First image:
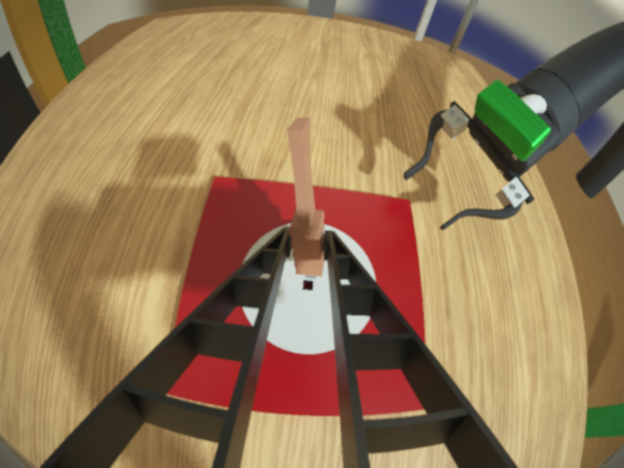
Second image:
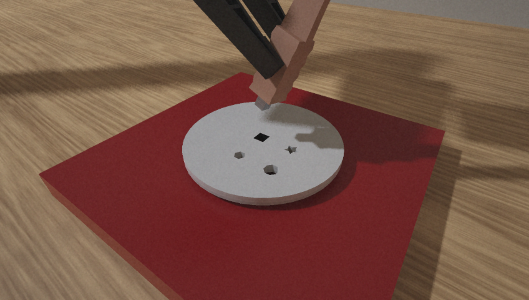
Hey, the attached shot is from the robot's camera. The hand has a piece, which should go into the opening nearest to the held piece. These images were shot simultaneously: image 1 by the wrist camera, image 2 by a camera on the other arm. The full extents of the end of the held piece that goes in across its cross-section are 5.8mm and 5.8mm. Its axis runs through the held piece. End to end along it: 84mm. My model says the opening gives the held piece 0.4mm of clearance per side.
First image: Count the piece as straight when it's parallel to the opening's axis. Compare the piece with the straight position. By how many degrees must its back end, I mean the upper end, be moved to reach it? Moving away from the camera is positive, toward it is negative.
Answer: -16.8°
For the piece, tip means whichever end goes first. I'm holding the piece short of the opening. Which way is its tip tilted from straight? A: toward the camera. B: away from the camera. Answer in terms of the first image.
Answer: A
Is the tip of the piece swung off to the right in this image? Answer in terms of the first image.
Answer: Yes.
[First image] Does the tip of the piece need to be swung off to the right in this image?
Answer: No.
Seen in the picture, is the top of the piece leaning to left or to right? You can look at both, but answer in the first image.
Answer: left
